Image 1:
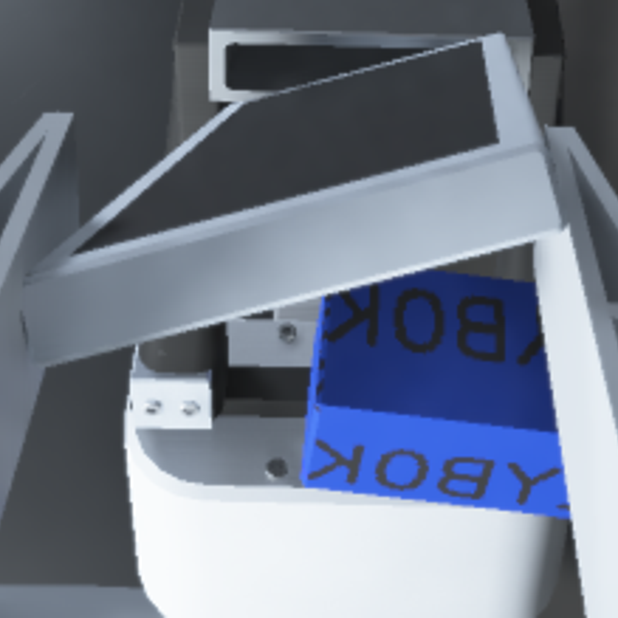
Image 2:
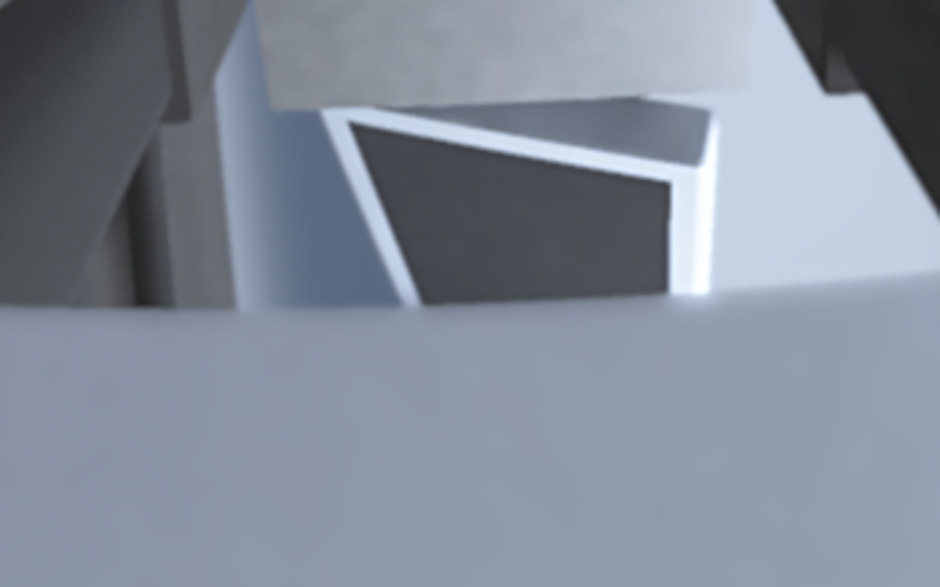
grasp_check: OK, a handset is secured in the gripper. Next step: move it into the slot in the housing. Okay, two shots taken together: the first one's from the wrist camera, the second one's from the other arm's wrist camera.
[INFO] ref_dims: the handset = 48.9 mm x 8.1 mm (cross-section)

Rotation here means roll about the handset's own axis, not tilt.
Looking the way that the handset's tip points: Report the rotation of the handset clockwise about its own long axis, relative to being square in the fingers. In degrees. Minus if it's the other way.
-17

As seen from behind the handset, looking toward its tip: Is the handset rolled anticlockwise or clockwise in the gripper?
anticlockwise

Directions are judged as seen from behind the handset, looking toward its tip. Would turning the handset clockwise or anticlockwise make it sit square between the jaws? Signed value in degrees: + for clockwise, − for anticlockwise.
17

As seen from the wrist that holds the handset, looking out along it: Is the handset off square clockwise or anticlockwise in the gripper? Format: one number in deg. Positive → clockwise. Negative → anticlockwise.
-17
